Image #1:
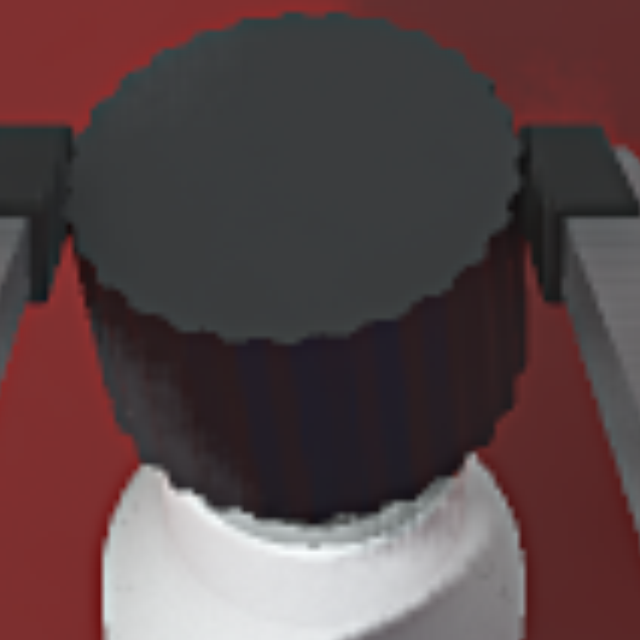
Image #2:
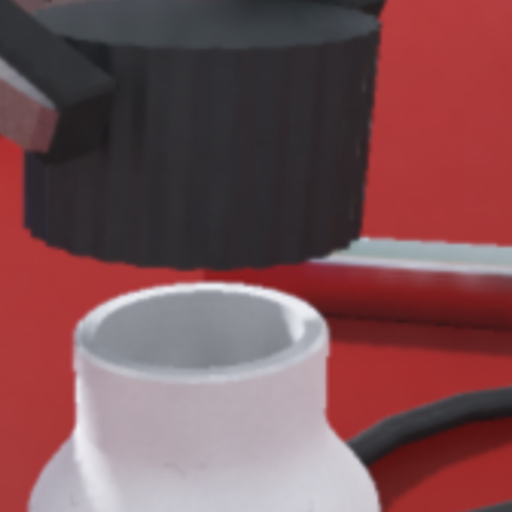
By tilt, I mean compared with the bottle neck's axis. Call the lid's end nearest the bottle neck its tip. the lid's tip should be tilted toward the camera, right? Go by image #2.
no

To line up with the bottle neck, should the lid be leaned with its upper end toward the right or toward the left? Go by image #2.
Its upper end should be leaned toward the left.

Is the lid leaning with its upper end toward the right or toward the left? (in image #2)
Its upper end is leaning toward the right.

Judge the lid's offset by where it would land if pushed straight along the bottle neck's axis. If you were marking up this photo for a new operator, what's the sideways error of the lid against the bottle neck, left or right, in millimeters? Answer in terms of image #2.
Left, 0.8 mm

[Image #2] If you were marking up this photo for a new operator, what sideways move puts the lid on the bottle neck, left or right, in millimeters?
Right, 0.8 mm
